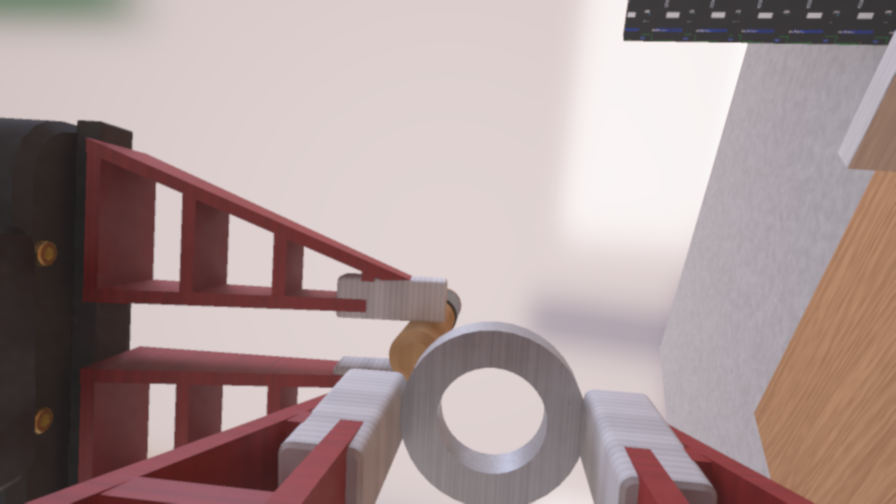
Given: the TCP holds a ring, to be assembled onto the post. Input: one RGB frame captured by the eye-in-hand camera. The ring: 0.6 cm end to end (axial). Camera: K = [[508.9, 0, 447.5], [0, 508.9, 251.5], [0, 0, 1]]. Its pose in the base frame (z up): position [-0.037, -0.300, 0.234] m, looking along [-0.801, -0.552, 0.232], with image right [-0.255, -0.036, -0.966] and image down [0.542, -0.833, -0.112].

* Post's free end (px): (413, 358)
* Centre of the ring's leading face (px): (492, 405)
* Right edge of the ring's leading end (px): (580, 409)
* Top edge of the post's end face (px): (413, 341)
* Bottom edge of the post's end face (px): (413, 375)
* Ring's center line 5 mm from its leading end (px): (491, 419)
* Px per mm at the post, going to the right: 4.9
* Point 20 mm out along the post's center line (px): (396, 388)
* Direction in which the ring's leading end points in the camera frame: [0.11, -0.11, 0.99]
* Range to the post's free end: 10.5 cm
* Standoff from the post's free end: 24 mm
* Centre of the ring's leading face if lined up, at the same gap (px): (392, 396)
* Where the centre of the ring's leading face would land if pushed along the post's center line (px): (490, 365)
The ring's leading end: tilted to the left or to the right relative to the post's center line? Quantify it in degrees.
Right, 2°
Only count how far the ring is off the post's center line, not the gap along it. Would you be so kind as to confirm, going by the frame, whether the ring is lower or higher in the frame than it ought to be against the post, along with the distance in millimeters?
Lower, 1 mm
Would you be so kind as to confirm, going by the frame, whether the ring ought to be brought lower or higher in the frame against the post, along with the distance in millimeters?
Higher, 1 mm
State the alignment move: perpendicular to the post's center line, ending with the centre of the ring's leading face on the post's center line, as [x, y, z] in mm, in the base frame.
[2.5, 0.9, 15.2]
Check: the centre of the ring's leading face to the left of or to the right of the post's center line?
Right
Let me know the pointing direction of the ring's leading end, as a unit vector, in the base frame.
[-0.88, -0.46, 0.13]
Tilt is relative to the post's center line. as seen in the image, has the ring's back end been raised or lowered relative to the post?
it's been lowered.
